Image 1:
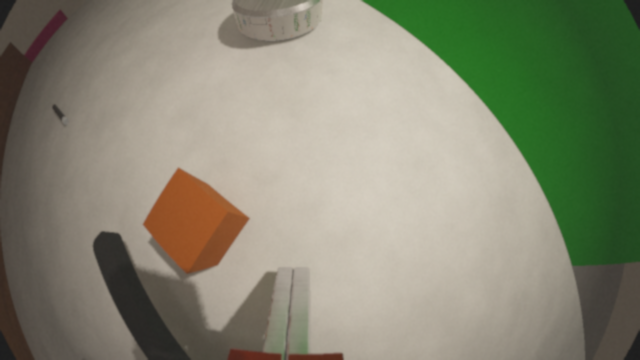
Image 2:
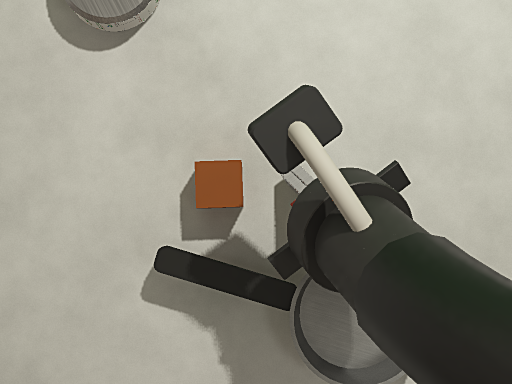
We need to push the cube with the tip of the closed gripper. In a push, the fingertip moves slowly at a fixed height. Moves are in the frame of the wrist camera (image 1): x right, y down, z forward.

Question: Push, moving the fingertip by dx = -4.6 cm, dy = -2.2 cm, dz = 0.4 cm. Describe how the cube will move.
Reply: It slides along with almost no turn.
